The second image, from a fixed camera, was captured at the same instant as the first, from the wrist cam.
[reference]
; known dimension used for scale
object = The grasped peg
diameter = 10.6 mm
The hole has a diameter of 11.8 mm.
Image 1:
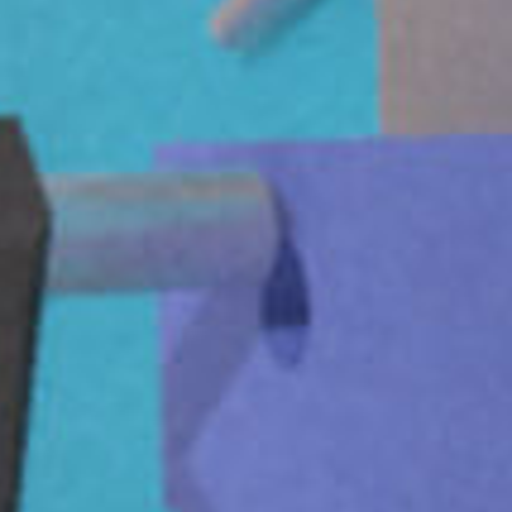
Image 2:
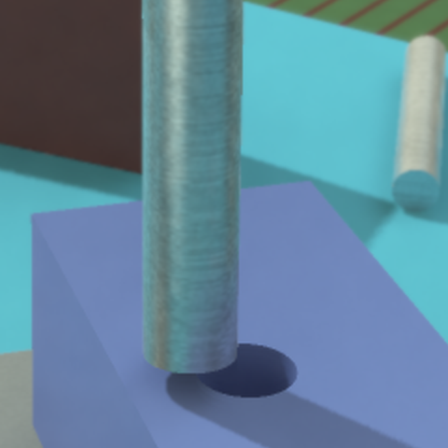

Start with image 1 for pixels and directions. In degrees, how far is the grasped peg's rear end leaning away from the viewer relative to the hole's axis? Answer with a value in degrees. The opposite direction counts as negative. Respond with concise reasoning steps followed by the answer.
If it were straight, the grasped peg would be seen about 70° from end-on
It's seen about 64° from end-on
Its rear end leans 70 - 64 = 6° toward the viewer, so its tip points away from the viewer
=> -6

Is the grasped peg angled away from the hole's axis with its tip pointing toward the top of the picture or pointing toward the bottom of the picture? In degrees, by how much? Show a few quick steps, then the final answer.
Tip at (247, 228)
10 mm back along its center line: (139, 232)
If it were straight, that would be at (135, 231)
The difference has a component of 1.9 px toward the bottom of the picture
At about 11.51 px/mm, that's 1.9 / 11.51 = 0.2 mm
Its rear end leans asin(0.2 / 10) = 1° that way, so its tip points toward the top of the picture
=> Up, 1°

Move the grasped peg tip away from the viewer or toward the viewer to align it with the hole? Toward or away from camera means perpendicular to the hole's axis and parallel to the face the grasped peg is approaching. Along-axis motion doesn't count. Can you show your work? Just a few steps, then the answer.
Image 1: tip at (247, 228), hole at (284, 304)
Image 2: tip at (190, 353), hole at (246, 369)
Let g be the gap along the axis, d the offset away from image 1's camera, and s the offset downward in image 1
s ≈ -6.8 mm
In image 1 it looks 2.7 mm out along the axis: 0.94 g + 0.35 d + 0.01 s = 2.7
In image 2 it looks 1.5 mm out along the axis: 0.85 g - 0.48 d + 0.22 s = 1.5
Solving: g = 3.2 mm, d = -0.6 mm
=> Away
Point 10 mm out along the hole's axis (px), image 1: (171, 307)
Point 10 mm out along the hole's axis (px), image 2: (250, 294)
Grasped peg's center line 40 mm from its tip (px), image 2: (192, 7)
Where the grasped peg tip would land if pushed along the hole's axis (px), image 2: (189, 377)
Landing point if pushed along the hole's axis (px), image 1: (283, 226)

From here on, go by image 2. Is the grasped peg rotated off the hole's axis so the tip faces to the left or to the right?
Right
